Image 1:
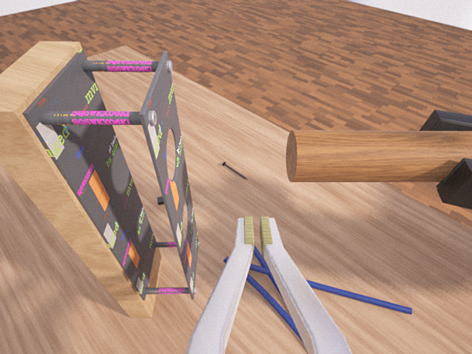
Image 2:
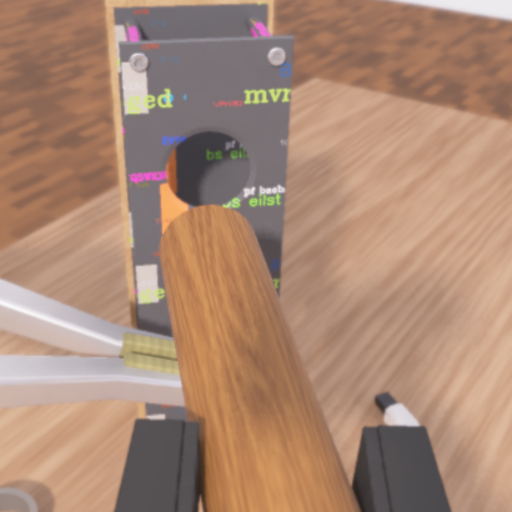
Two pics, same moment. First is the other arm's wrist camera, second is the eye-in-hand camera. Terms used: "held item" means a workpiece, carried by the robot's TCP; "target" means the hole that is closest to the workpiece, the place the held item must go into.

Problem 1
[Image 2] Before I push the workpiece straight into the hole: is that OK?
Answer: No. Shift the workpiece 6.6 mm to the right and 9.3 mm further from the camera. Then guide it straight in.
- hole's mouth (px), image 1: [173, 155]
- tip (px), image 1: [291, 156]
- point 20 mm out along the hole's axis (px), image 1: [211, 155]
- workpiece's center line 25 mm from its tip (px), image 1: [341, 156]
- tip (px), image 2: [208, 248]
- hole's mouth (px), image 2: [208, 172]
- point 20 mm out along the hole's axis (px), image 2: [218, 200]
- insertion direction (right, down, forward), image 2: [-0.17, -0.56, 0.81]
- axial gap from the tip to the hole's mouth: 59.5 mm
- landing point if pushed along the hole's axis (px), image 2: [182, 153]
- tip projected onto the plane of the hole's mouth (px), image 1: [168, 156]
